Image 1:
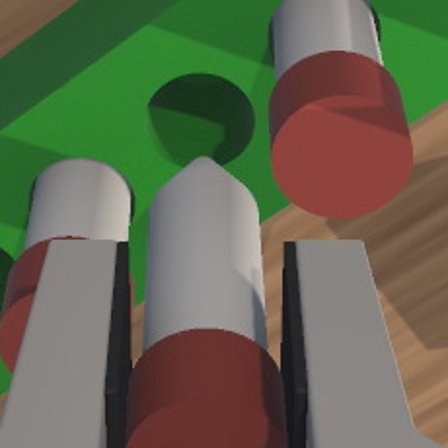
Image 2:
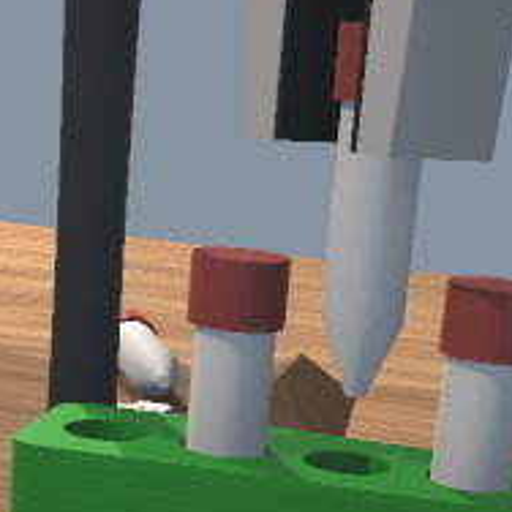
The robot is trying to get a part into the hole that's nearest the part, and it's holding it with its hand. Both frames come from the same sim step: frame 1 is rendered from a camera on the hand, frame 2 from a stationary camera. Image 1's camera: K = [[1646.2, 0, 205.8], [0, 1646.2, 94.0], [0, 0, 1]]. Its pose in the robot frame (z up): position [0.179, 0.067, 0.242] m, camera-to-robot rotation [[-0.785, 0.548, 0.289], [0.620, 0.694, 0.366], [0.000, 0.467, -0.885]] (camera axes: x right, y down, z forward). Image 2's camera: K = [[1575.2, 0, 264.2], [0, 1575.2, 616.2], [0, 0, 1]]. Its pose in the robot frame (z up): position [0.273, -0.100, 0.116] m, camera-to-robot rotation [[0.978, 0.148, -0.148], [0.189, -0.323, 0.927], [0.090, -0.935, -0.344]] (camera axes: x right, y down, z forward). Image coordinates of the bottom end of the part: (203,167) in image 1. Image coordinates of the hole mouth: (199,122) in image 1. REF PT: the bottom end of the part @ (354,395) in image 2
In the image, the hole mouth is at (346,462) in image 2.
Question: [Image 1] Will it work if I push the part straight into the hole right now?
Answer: Yes. It's lined up and straight, so push it straight in.
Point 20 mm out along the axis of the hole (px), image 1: (199,201)
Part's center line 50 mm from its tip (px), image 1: (206,423)
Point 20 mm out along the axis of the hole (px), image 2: (360,340)
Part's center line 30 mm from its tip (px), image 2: (374,204)
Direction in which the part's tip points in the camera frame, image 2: [-0.08, 0.94, 0.34]
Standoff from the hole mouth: 11.1 mm
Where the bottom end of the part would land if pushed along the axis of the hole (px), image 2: (347,461)
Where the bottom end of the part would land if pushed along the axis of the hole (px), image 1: (203,125)
